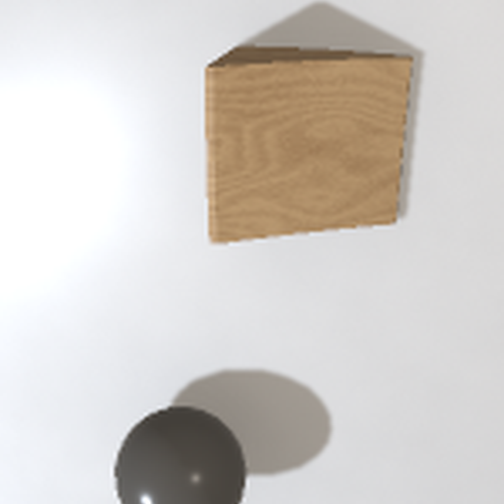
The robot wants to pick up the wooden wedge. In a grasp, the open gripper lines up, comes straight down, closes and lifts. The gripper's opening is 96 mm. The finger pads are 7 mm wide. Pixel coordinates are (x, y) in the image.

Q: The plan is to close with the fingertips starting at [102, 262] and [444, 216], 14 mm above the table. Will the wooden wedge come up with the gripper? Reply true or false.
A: false
